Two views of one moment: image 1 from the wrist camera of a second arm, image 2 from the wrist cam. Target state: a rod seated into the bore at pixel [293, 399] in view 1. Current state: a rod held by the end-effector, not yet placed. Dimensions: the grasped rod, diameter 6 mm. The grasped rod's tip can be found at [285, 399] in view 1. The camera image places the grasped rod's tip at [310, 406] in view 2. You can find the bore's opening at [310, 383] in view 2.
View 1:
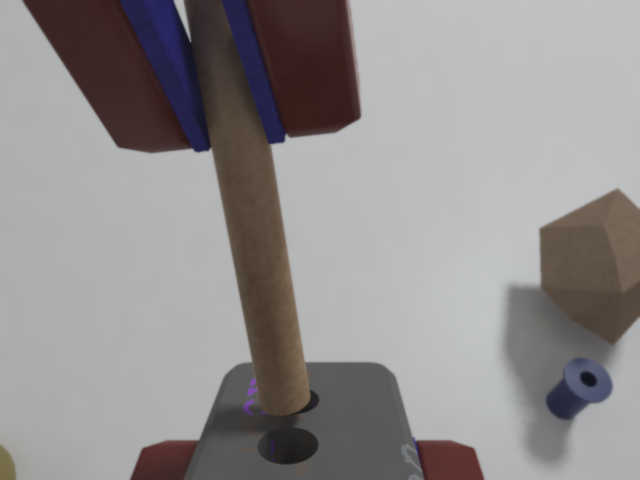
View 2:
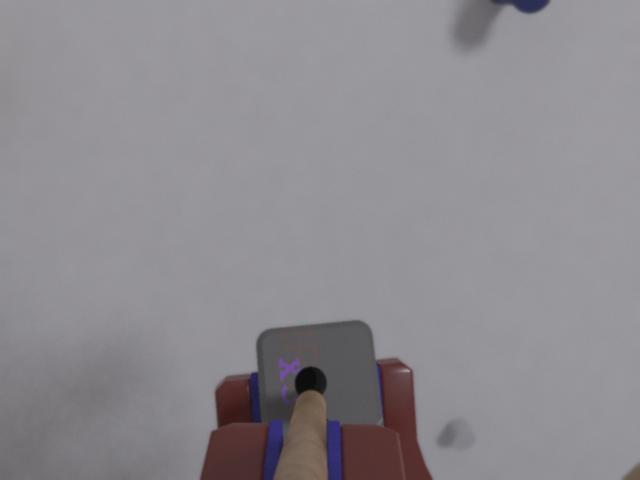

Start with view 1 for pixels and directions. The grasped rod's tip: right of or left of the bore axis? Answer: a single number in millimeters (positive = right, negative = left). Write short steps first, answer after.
Leading end at [285, 399], bore at [293, 399]
Gap along the axis ≈ 2.5 mm
Pushed straight in, it lands at [285, 418]
Its miss has a component of 7.7 px left
Scale that way ≈ 8.07 px/mm
Offset = 7.7 / 8.07 = 1.0 mm
So: -1.0
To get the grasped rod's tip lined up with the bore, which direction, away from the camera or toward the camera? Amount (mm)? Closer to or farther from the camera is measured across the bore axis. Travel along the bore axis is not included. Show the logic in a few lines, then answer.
Leading end at [285, 399], bore at [293, 399]
Gap along the axis ≈ 2.5 mm
Pushed straight in, it lands at [285, 418]
Its miss has a component of 18.4 px toward the camera
Scale that way ≈ 4.37 px/mm
Offset = 18.4 / 4.37 = 4.2 mm
So: Away, 4.2 mm
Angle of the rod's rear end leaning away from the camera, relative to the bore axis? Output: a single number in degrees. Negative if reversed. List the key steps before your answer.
If it were straight, the rod would be seen about 60° from end-on
It's seen about 56° from end-on
Its rear end leans 60 - 56 = 4° toward the camera, so its leading end points away from the camera
So: -4
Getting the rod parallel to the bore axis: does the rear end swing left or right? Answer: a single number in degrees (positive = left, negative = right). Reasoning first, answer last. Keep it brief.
Leading end at [285, 399]
30 mm back along its center line: [241, 148]
If it were straight, that would be at [280, 143]
The difference has a component of 37.8 px left
At about 9.67 px/mm, that's 37.8 / 9.67 = 3.9 mm
Its rear end leans asin(3.9 / 30) = 7° that way, so its leading end points right
So: -7
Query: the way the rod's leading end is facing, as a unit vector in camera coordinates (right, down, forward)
[0.12, 0.95, 0.30]
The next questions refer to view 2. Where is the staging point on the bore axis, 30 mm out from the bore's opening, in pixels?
[329, 392]
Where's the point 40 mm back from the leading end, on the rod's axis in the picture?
[302, 467]
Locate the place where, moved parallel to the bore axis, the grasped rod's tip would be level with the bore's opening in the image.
[309, 405]
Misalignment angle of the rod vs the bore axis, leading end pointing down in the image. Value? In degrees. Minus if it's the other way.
-5
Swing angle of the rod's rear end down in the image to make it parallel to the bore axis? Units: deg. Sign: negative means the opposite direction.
-5
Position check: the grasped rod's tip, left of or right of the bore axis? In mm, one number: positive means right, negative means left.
-0.2
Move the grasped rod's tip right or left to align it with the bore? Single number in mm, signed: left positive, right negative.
-0.2
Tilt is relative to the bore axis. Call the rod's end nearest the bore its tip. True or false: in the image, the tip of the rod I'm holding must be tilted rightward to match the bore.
False
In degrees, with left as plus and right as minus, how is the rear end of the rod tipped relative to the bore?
+7°
